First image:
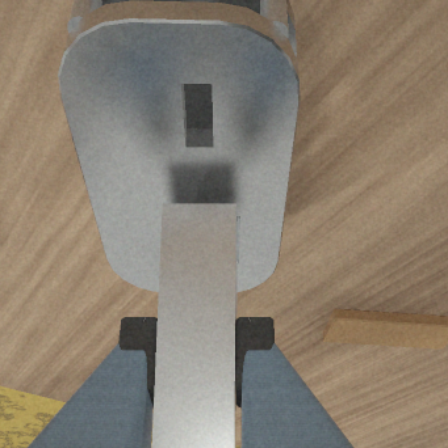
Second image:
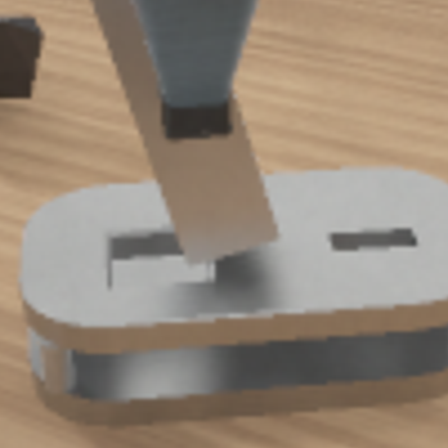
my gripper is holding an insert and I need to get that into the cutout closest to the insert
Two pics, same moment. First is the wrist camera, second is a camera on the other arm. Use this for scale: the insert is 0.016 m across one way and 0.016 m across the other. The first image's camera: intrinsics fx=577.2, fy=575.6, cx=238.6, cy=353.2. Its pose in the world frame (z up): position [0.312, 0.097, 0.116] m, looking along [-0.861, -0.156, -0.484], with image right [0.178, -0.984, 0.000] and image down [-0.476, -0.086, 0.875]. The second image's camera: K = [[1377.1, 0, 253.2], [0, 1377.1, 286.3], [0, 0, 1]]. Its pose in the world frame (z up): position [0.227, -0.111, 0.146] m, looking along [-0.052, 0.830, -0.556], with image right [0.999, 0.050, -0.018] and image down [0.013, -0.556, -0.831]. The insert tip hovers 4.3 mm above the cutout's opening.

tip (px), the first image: (202, 221)
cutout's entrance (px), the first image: (203, 240)
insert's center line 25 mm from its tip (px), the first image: (199, 324)
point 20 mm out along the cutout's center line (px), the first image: (201, 306)
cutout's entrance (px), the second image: (159, 255)
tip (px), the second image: (228, 228)
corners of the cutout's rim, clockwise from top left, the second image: (109, 233), (203, 226), (211, 277), (111, 285)
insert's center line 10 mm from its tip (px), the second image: (212, 179)
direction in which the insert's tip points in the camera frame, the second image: [0.26, 0.79, 0.56]
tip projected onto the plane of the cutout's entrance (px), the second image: (229, 250)
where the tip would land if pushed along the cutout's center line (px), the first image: (202, 207)
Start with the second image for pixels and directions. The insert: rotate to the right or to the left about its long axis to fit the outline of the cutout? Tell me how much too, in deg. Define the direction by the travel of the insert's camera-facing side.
2° left
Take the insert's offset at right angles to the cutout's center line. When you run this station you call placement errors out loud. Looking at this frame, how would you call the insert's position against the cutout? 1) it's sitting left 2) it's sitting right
2
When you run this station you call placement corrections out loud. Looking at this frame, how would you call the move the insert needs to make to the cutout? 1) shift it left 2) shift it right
1
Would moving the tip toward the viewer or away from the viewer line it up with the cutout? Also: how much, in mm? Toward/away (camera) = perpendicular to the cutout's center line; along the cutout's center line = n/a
0 mm
